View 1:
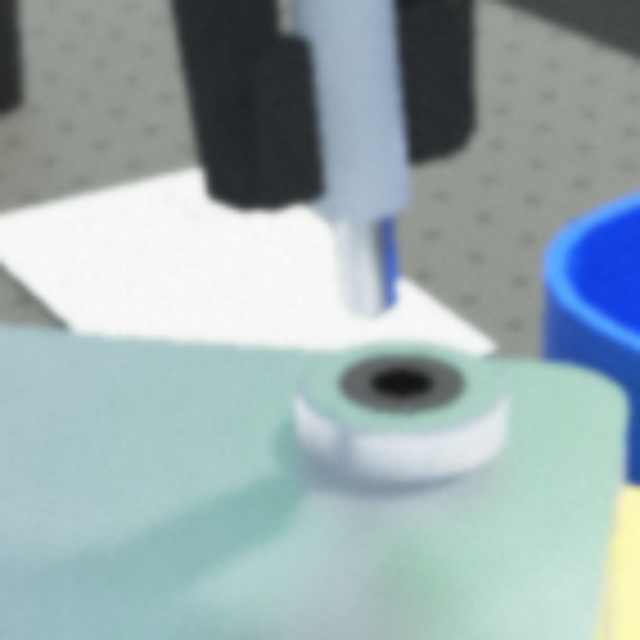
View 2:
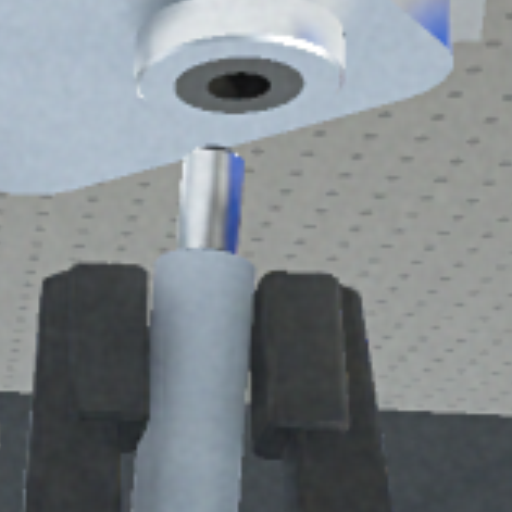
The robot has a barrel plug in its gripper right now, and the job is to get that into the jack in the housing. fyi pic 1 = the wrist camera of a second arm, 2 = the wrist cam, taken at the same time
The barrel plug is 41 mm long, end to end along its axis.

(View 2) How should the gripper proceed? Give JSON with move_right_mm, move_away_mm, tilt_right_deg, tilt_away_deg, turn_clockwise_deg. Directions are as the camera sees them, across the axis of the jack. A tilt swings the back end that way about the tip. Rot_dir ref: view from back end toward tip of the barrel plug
{"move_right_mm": 2.2, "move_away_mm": 1.9, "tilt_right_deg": 5, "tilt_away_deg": 3, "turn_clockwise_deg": 0}
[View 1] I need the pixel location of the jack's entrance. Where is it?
(402, 383)
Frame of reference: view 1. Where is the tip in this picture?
(370, 310)
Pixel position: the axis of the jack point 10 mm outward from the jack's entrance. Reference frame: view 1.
(403, 284)
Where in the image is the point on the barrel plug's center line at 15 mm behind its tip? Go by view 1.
(355, 158)
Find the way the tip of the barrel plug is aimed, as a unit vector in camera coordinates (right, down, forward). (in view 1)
[0.12, 0.84, 0.53]
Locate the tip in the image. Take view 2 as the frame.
(215, 154)
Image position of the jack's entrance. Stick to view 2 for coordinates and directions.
(238, 86)
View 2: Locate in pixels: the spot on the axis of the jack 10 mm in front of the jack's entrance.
(240, 186)
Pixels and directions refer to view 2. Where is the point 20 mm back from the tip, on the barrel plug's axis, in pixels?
(196, 365)
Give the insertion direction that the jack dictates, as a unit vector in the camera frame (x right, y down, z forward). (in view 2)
[0.04, -0.94, 0.33]
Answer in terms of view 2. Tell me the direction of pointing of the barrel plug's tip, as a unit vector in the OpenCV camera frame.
[0.13, -0.93, 0.35]
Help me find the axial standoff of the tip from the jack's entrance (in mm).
7.7
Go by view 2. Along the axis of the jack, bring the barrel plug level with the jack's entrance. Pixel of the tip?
(214, 77)
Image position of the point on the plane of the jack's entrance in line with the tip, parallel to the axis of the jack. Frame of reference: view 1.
(370, 385)
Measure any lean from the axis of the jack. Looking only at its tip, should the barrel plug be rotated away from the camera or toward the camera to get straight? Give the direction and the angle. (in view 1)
Toward the camera, 2°
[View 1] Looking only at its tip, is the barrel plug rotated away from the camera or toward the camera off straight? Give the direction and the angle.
Away from the camera, 2°
